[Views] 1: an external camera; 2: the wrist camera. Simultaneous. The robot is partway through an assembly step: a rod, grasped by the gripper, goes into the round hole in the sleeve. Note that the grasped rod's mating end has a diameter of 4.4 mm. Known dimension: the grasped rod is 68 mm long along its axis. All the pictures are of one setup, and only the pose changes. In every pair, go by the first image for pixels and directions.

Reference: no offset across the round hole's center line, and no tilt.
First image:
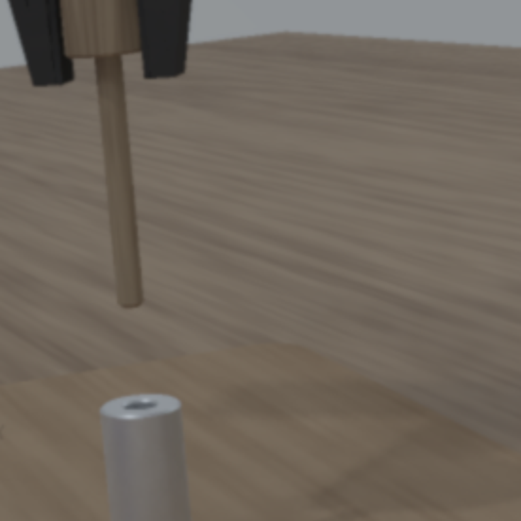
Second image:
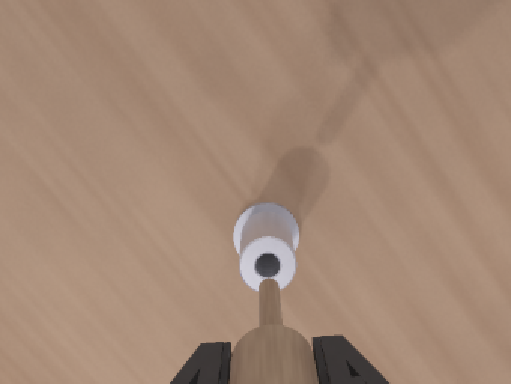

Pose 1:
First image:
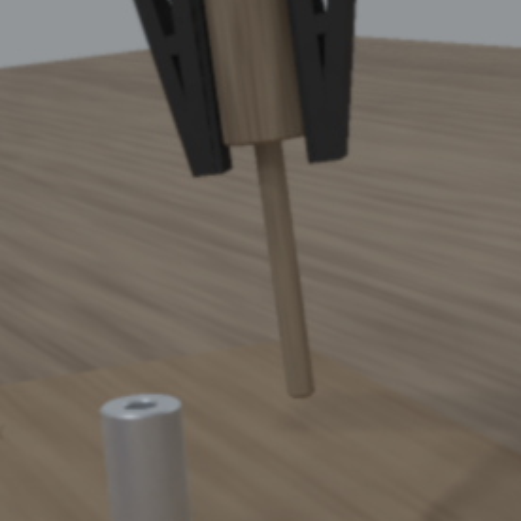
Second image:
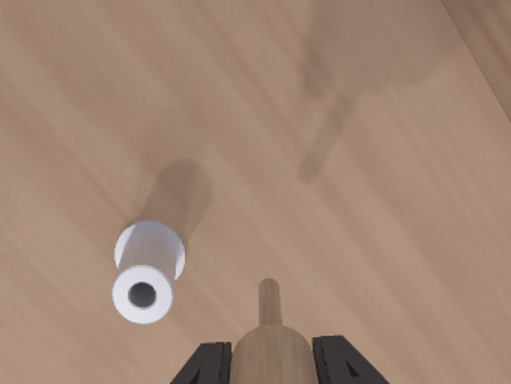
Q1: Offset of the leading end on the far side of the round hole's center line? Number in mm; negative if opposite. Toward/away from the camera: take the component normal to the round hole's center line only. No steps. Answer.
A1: -7.1
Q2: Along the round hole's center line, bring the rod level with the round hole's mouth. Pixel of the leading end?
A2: (302, 403)
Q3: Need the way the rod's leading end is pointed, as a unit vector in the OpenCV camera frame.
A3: [0.15, 0.98, 0.12]

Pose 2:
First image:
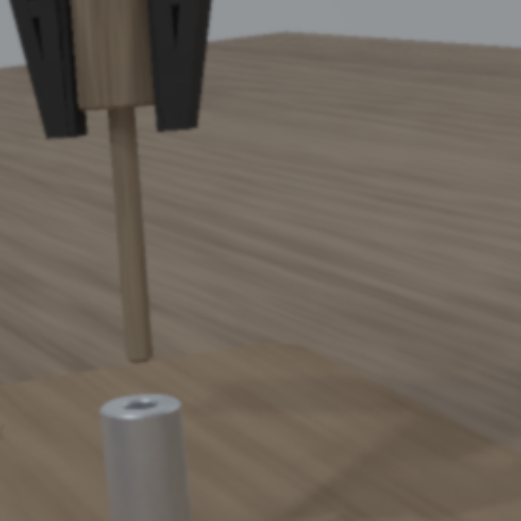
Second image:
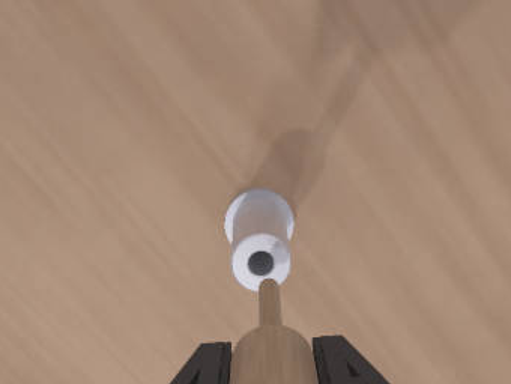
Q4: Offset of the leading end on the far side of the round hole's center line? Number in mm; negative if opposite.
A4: -2.6
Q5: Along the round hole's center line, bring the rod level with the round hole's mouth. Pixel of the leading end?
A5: (144, 408)
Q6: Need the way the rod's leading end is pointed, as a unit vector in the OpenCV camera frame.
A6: [0.08, 0.99, 0.10]

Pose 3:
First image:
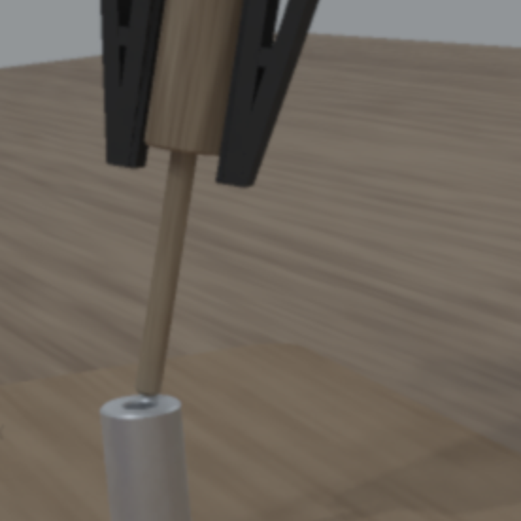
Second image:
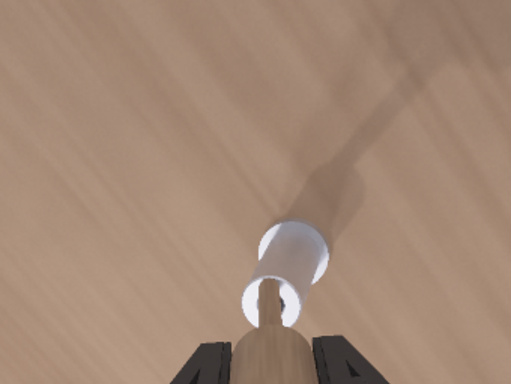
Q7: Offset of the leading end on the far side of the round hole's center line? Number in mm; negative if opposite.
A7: 4.3
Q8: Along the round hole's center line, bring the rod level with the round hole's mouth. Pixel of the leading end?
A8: (147, 397)
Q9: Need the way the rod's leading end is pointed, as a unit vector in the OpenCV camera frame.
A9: [-0.14, 0.98, 0.15]

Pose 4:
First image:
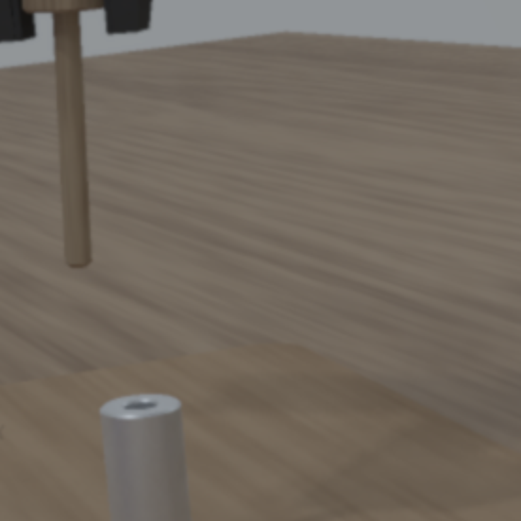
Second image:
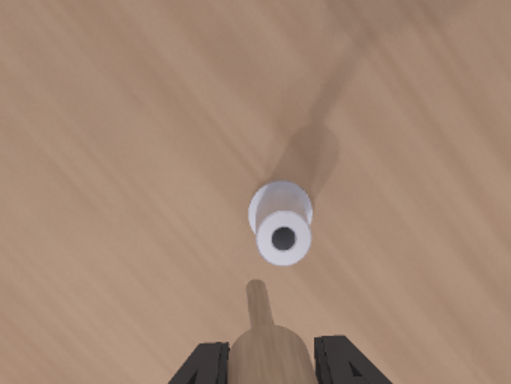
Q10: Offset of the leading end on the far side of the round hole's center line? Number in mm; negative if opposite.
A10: -1.4
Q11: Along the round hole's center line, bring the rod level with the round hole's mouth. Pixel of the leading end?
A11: (92, 411)
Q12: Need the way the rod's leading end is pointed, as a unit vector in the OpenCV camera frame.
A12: [0.06, 0.98, 0.20]

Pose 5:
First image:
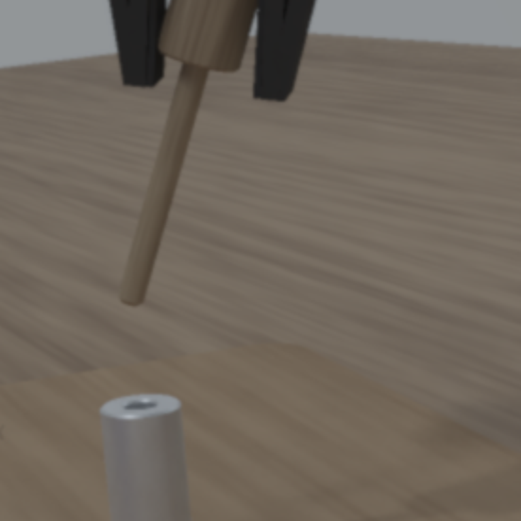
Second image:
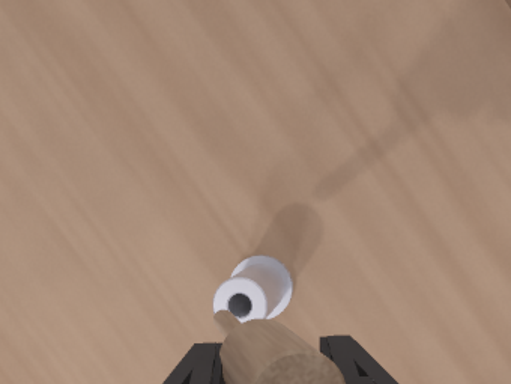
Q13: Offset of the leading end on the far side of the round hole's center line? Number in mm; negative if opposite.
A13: 0.1
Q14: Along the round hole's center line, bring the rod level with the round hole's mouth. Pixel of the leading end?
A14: (138, 404)
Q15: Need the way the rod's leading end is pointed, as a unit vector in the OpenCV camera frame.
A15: [-0.24, 0.93, 0.29]
